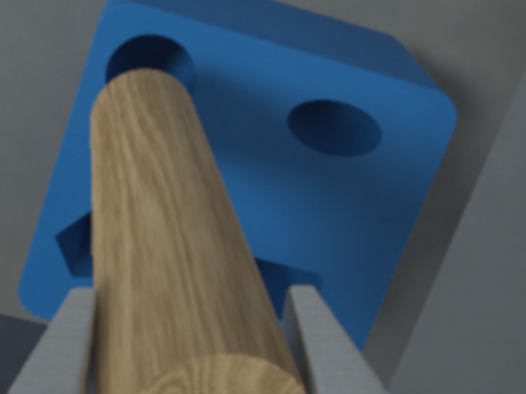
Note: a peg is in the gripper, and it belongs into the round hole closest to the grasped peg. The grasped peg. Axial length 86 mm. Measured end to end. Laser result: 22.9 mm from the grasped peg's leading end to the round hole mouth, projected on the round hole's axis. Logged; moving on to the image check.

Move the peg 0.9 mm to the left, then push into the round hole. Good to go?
No. That move goes the wrong way. Swing the peg's tail end 7 degrees to the left and 4 degrees further from the camera, pivoting on its tip. Shift the peg 0.9 mm to the right. Then push it straight in.
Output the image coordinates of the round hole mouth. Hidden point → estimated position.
(150, 77)
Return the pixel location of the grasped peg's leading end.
(142, 118)
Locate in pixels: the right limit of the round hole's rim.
(196, 81)
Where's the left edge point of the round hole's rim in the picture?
(105, 73)
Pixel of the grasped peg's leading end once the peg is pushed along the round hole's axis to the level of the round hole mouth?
(147, 77)
